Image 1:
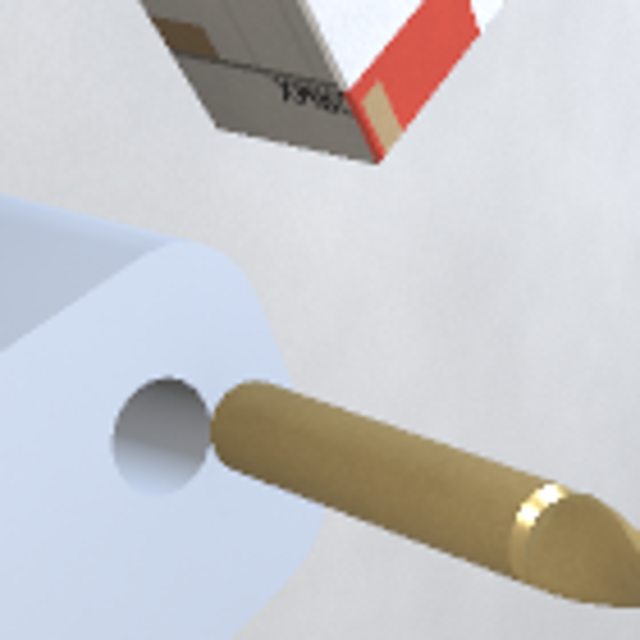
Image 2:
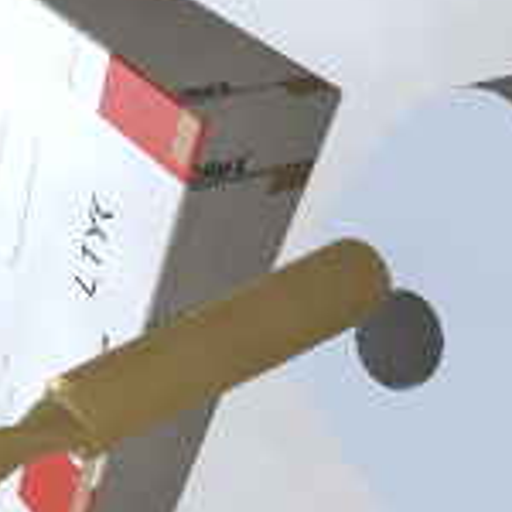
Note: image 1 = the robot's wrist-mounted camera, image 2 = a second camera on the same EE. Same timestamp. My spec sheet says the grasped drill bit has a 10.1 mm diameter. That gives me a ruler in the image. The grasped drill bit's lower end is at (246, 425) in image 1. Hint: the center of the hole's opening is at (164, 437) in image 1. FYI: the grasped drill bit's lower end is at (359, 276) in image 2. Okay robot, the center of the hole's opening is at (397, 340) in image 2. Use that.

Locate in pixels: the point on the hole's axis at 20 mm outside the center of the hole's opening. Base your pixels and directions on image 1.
(334, 486)

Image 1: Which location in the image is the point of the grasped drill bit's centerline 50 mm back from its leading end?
(626, 565)

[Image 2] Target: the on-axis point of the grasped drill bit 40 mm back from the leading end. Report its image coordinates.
(76, 416)

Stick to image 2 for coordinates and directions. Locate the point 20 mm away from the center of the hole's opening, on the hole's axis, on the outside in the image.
(252, 380)

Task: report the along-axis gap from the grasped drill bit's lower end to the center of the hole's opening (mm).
2.3 mm

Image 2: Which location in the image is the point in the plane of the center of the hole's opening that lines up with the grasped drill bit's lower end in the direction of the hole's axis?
(375, 272)

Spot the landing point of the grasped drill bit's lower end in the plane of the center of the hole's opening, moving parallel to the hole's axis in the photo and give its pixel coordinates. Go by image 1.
(228, 419)

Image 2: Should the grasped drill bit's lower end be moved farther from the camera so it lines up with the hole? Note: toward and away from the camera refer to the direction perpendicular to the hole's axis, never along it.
No

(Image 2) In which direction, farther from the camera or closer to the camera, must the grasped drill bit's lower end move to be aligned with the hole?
Closer

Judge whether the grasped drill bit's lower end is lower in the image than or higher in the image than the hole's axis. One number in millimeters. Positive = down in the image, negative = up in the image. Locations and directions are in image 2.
-8.4

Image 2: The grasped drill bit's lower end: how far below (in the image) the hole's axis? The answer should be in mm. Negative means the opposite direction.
-8.4

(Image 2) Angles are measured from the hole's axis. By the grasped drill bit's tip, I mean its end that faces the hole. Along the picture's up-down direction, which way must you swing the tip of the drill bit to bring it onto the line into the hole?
Downward

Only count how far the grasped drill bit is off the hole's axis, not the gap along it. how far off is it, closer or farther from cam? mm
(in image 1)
farther, 7.6 mm

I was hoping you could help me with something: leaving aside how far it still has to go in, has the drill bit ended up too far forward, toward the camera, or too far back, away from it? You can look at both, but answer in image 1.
back
